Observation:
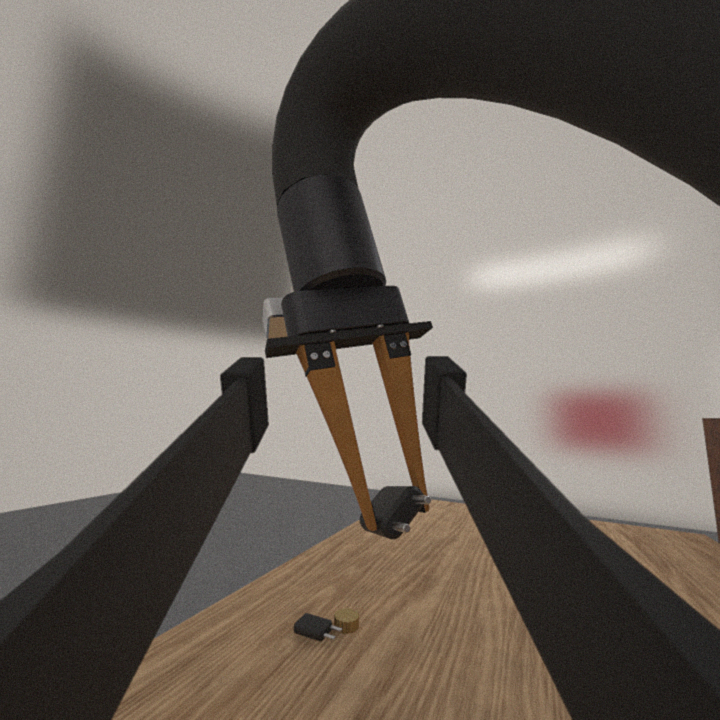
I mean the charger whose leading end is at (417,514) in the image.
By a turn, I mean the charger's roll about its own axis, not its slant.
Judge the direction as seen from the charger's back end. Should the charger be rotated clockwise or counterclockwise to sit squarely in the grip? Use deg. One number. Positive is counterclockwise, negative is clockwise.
31
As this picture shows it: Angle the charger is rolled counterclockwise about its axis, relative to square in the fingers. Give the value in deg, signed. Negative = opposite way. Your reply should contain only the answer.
31
